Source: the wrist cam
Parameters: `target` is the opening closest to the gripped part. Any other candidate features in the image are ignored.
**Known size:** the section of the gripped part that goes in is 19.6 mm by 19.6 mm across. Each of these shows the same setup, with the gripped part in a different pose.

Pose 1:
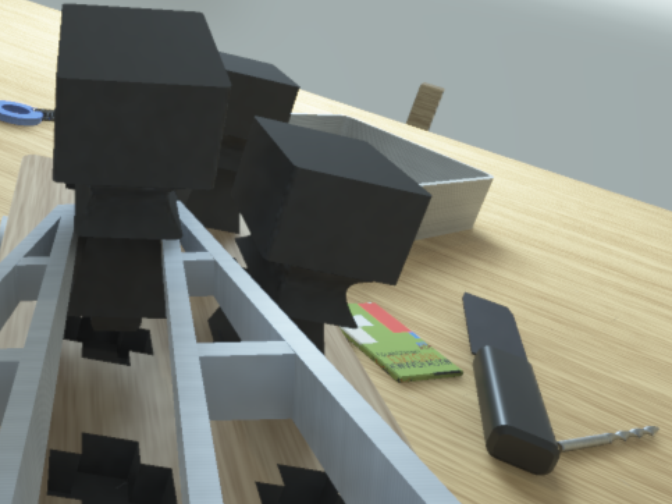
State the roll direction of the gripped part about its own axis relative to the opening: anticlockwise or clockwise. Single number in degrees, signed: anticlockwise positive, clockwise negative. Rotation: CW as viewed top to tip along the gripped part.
1.3
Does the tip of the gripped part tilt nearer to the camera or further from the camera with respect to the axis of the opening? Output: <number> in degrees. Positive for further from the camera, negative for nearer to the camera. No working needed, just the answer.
13.5
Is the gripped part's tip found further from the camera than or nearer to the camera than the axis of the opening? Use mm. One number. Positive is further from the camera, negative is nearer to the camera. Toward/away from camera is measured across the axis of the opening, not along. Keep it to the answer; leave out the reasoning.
-0.1
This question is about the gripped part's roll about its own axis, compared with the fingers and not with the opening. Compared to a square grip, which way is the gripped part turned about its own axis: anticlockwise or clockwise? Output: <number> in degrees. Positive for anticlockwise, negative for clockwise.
2.6
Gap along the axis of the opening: 7.7 mm

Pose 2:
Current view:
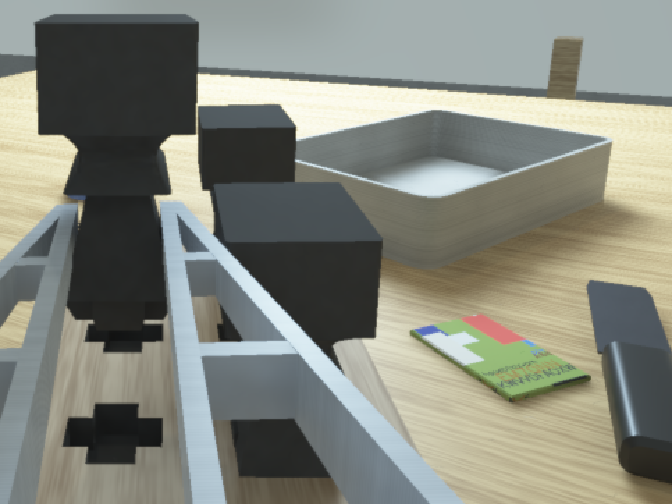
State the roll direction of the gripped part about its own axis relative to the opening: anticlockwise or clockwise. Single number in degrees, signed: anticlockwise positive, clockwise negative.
2.5
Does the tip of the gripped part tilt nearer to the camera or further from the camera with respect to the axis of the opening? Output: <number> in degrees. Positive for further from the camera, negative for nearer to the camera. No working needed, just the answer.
-1.7
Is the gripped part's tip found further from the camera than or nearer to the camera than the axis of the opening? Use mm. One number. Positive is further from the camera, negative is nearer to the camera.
-0.2
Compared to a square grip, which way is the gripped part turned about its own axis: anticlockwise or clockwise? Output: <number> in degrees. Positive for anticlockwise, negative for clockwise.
0.0
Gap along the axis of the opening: 27.1 mm
